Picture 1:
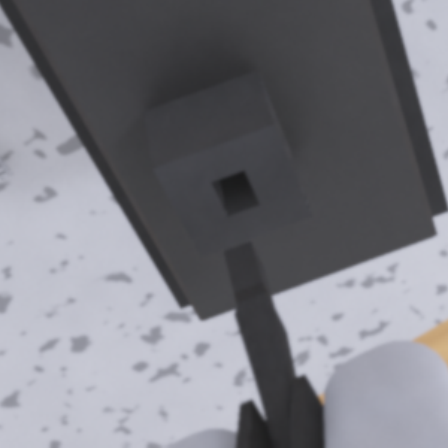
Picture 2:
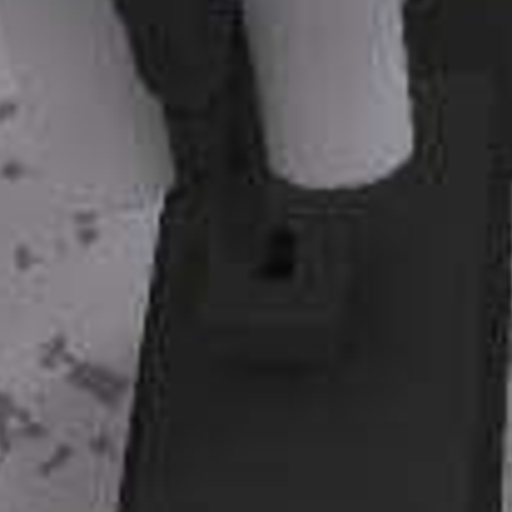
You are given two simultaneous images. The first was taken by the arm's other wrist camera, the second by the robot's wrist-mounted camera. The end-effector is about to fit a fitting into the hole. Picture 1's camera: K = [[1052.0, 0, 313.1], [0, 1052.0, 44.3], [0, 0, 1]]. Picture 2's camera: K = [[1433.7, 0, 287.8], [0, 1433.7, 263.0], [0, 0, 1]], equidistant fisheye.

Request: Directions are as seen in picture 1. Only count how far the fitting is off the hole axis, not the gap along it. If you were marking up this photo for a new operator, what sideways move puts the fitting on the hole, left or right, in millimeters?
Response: Right, 0.8 mm
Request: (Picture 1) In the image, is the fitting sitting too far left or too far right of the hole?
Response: Left
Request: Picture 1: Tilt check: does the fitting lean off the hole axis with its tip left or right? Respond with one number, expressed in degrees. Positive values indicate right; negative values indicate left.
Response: -1
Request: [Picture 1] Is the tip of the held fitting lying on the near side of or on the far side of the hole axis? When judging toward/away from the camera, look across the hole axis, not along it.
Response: Far side
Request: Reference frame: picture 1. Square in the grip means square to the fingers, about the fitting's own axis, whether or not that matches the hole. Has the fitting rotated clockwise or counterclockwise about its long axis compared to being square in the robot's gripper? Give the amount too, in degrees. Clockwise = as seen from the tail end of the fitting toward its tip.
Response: Clockwise, 10°
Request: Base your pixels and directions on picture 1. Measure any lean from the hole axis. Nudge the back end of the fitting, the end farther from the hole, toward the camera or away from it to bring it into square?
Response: Toward the camera
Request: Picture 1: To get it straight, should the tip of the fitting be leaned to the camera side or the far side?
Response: Lean it 4° to the far side.
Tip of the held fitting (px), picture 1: [243, 258]
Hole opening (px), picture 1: [236, 193]
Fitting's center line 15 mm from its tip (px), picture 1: [275, 377]
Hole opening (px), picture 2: [275, 253]
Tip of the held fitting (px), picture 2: [253, 240]
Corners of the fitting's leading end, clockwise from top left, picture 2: [240, 214], [271, 216], [266, 267], [234, 265]
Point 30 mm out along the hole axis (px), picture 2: [236, 105]
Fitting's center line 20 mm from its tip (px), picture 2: [224, 157]
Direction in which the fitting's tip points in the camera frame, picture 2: [0.10, 0.35, 0.93]
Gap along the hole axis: 7.6 mm
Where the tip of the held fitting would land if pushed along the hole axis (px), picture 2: [262, 272]
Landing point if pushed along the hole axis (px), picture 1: [232, 209]
